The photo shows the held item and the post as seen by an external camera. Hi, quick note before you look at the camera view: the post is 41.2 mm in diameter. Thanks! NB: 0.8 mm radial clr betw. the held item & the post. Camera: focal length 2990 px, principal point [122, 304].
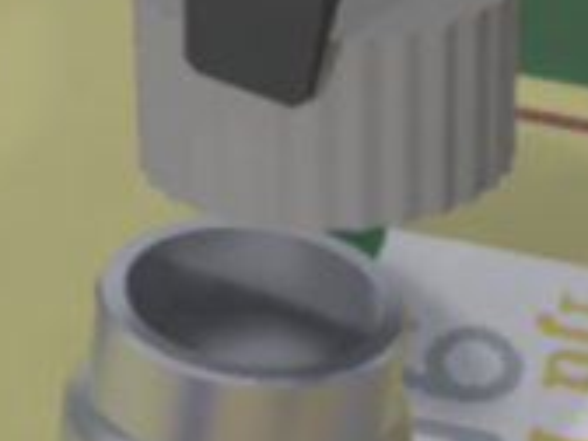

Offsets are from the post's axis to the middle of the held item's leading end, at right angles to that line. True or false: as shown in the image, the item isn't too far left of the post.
True
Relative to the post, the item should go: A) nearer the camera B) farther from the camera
A
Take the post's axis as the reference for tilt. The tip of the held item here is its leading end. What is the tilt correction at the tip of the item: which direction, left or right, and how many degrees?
Left, 8°
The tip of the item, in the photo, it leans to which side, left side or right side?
right
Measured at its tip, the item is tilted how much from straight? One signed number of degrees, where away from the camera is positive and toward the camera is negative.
-5°
